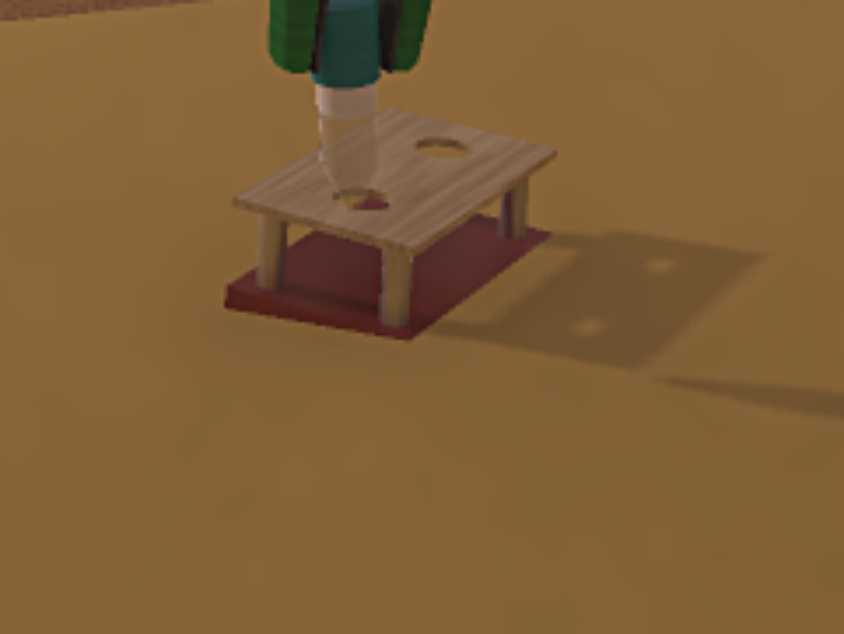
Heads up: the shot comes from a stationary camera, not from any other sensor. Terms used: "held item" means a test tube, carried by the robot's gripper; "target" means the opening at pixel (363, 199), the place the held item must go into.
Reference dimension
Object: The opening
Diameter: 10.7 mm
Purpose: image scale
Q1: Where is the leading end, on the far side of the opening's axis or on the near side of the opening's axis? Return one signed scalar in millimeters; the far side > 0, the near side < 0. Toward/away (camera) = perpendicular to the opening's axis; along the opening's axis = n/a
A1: -19
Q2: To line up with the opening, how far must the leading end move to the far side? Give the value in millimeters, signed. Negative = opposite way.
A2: 19
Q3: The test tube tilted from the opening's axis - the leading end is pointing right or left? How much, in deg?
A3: 6 degrees right
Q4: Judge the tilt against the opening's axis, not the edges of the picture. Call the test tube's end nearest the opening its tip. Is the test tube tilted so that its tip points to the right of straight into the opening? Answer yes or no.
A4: yes
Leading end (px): (353, 209)
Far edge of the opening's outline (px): (363, 188)
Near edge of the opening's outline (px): (362, 210)
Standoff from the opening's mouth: 5 mm
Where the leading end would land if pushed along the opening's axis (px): (351, 238)
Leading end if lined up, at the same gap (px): (365, 171)
